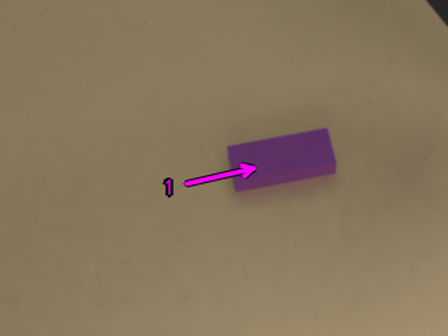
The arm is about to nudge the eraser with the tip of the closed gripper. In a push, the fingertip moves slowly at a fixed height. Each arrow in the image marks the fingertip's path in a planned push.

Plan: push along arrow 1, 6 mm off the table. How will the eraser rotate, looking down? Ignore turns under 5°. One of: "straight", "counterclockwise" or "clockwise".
straight
